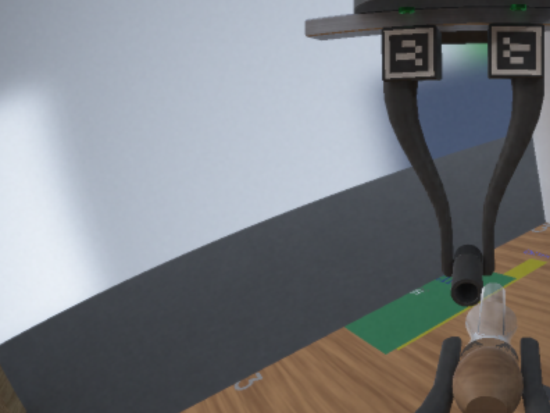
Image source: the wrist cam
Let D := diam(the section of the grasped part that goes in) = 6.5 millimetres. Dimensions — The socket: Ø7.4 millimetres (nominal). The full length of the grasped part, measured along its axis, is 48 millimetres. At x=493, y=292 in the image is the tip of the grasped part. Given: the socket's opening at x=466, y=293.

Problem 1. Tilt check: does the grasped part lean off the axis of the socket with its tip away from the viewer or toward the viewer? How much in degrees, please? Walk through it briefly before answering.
If it were straight, the grasped part would be seen about 31° from end-on
It's seen about 29° from end-on
Its tail end leans 31 - 29 = 2° toward the viewer, so its tip points away from the viewer
Answer: 2 degrees away

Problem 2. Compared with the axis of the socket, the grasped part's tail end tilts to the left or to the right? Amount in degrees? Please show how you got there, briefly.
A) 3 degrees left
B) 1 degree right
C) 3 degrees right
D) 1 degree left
Tip at x=493, y=292
30 mm back along its center line: x=489, y=356
If it were straight, that would be at x=497, y=361
The difference has a component of 8.0 px to the left
At about 4.47 px/mm, that's 8.0 / 4.47 = 1.8 mm
Its tail end leans asin(1.8 / 30) = 3° that way, so its tip points to the right
Answer: A

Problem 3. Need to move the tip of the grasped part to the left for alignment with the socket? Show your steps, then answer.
Tip at x=493, y=292, socket at x=466, y=293
Gap along the axis ≈ 15.0 mm
Pushed straight in, it lands at x=491, y=267
Its miss has a component of 25.2 px to the right
Scale that way ≈ 3.22 px/mm
Offset = 25.2 / 3.22 = 7.8 mm
Answer: yes

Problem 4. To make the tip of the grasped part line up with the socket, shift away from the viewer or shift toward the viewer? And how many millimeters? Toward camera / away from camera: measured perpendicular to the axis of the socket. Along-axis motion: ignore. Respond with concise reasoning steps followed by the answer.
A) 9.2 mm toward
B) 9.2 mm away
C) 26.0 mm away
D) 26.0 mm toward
Tip at x=493, y=292, socket at x=466, y=293
Gap along the axis ≈ 15.0 mm
Pushed straight in, it lands at x=491, y=267
Its miss has a component of 25.8 px toward the viewer
Scale that way ≈ 2.8 px/mm
Offset = 25.8 / 2.8 = 9.2 mm
Answer: B
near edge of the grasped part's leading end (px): x=493, y=282
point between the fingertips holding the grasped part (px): x=490, y=342
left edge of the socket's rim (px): x=455, y=293
